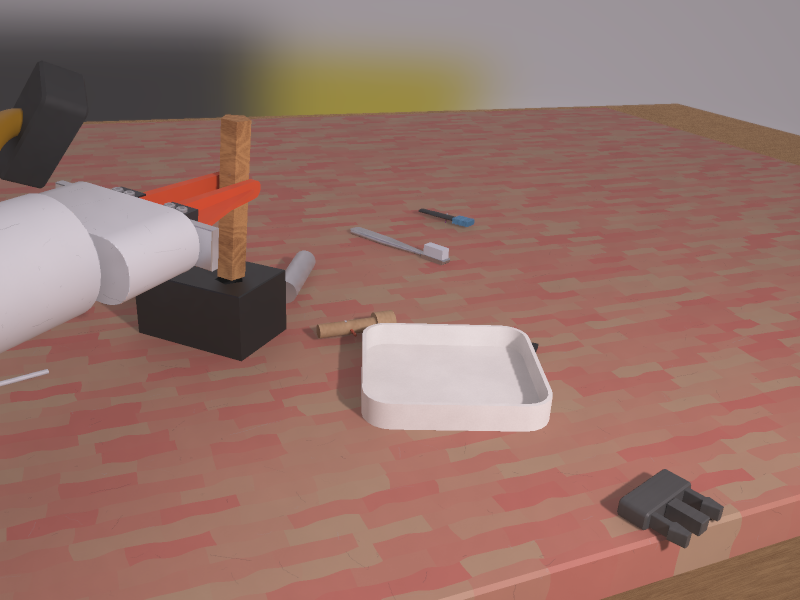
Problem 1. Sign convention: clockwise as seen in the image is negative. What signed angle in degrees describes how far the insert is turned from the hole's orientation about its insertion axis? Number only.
20
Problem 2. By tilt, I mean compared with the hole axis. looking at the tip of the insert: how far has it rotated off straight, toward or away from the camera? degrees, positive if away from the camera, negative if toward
+3°
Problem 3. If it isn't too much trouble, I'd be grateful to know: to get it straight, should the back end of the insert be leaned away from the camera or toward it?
Away
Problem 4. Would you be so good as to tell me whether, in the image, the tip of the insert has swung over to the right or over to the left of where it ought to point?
It has swung 4° over to the left.
